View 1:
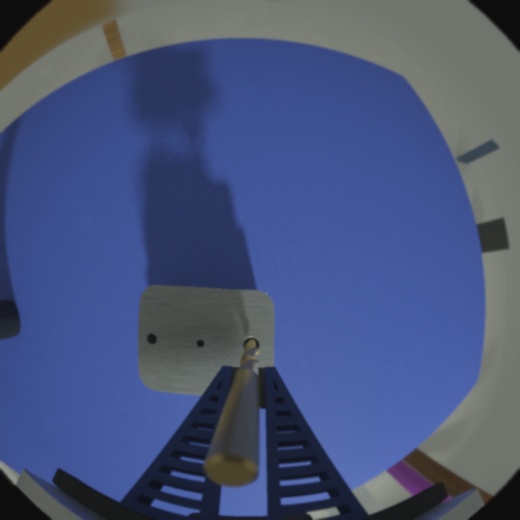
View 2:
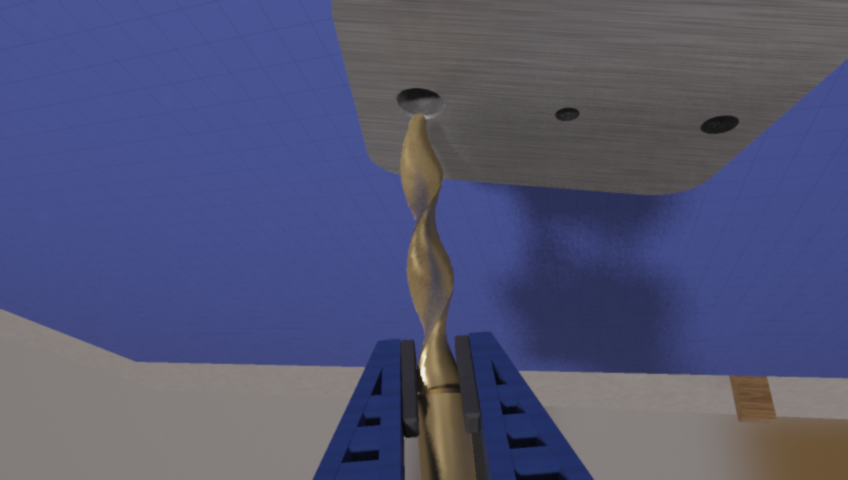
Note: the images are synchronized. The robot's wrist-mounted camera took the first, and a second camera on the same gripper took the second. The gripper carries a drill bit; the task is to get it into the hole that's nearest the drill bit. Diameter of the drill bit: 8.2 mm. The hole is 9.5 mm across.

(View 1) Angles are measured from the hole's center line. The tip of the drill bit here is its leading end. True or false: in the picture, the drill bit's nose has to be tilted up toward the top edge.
False
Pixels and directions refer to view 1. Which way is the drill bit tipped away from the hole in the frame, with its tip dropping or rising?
rising
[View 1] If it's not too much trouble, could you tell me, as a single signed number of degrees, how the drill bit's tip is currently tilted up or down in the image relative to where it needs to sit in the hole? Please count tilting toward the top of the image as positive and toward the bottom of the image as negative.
+4°
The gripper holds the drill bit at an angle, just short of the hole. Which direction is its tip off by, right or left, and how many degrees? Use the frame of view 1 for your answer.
Right, 10 degrees
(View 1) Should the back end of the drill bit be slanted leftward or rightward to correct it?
It should be slanted rightward.
